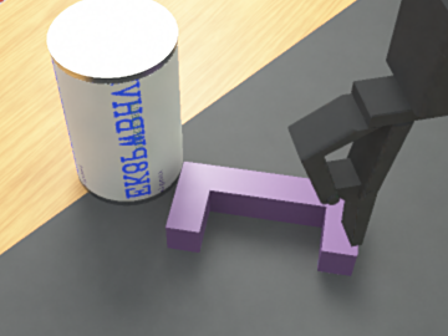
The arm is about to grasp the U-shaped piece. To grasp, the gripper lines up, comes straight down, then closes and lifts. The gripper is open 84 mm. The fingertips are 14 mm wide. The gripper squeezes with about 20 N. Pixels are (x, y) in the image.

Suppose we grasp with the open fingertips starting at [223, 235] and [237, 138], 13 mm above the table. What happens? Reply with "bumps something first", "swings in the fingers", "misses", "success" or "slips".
success
